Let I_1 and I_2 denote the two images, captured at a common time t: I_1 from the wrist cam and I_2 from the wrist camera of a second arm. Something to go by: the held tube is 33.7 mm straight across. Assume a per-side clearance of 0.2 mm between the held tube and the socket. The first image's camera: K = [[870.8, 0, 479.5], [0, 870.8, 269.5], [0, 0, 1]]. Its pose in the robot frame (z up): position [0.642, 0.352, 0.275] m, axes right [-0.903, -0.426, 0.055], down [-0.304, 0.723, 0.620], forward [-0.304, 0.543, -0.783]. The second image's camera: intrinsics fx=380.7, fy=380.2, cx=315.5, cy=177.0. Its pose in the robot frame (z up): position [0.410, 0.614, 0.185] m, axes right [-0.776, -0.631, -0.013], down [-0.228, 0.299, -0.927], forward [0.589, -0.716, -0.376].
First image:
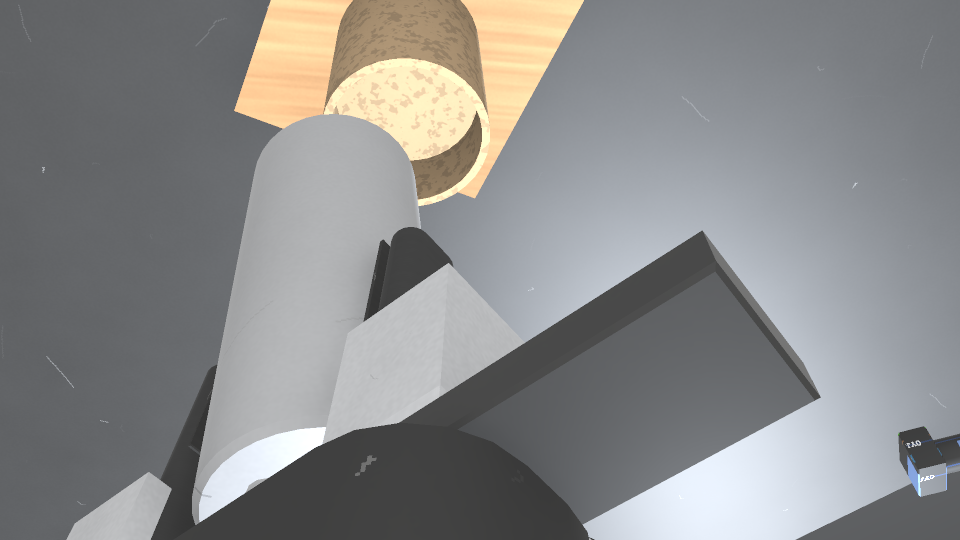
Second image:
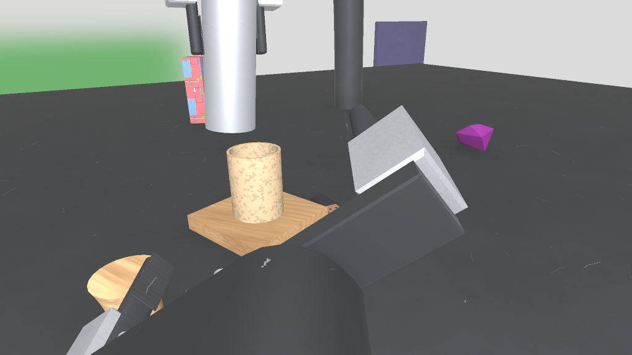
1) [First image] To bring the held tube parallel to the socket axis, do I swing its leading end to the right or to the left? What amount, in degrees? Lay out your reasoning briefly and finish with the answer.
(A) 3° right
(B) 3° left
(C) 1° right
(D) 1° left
Leading end at (335, 187)
50 mm back along its center line: (330, 337)
If it were straight, that would be at (313, 351)
The difference has a component of 16.9 px to the right
At about 6.13 px/mm, that's 16.9 / 6.13 = 2.8 mm
Its back end leans asin(2.8 / 50) = 3° that way, so its leading end points to the left
So: A
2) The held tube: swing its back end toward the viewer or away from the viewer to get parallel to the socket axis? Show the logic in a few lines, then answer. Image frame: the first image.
If it were straight, the held tube would be seen about 33° from end-on
It's seen about 29° from end-on
Its back end leans 33 - 29 = 4° toward the viewer, so its leading end points away from the viewer
So: away
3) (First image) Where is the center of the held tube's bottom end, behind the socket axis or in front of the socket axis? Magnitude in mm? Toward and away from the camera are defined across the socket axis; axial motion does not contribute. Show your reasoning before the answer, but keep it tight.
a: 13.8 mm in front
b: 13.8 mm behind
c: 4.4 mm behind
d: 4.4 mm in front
The first image: leading end at (335, 187), socket at (406, 137)
The second image: leading end at (230, 127), socket at (253, 149)
Let g be the gap along the axis, d the offset away from the first image's camera, and s the offset to the right in the first image
s ≈ -14.3 mm
In the first image it looks 11.1 mm out along the axis: 0.5 g + 0.87 d + 0.06 s = 11.1
In the second image it looks 16.6 mm out along the axis: 0.95 g - 0.26 d - 0.16 s = 16.6
Solving: g = 16.3 mm, d = 4.4 mm
So: c
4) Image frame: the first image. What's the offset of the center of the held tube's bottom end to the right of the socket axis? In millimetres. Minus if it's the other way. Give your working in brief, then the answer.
Leading end at (335, 187), socket at (406, 137)
Gap along the axis ≈ 16.3 mm
Pushed straight in, it lands at (341, 148)
Its miss has a component of 64.2 px to the left
Scale that way ≈ 4.48 px/mm
Offset = 64.2 / 4.48 = 14.3 mm
So: -14.3
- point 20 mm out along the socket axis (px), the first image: (405, 185)
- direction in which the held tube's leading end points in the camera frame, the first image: [-0.12, -0.57, 0.81]
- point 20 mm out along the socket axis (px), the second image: (251, 122)
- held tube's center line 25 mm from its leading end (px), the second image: (230, 90)
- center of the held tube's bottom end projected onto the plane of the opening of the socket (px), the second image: (232, 149)
